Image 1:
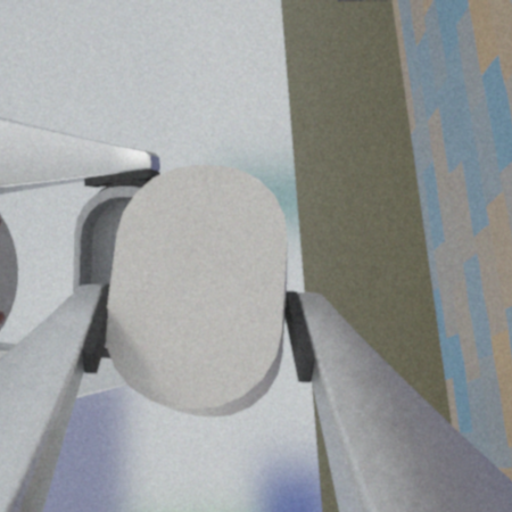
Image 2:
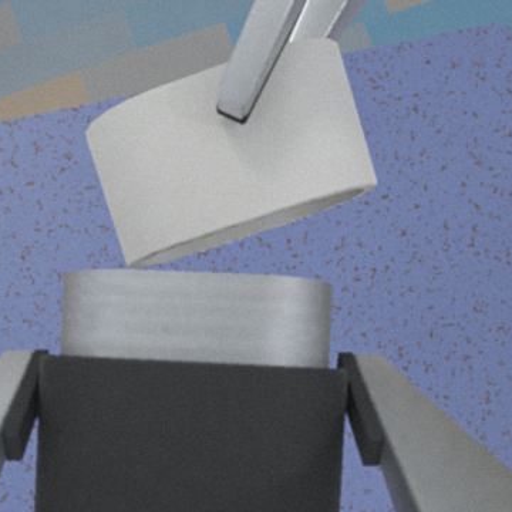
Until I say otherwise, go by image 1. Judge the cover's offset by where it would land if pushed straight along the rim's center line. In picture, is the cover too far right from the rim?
Yes

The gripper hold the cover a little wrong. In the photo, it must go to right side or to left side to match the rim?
Left side

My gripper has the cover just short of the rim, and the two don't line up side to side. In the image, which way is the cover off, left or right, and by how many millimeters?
Right, 20 mm

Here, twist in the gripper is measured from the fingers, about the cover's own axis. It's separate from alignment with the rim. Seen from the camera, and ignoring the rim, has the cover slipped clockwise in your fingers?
Yes

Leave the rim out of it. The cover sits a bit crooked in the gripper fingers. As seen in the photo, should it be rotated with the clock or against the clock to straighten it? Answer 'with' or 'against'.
against

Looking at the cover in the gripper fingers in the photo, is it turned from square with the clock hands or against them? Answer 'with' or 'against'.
with

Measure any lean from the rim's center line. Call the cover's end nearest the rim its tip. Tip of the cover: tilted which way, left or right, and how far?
4° to the right

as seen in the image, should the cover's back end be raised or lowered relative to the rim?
it should be lowered.

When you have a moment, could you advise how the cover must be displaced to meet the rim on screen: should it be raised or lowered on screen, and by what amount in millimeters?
Raised, 8 mm

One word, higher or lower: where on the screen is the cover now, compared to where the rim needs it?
lower

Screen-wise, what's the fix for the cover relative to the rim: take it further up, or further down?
Take it further up on the screen.
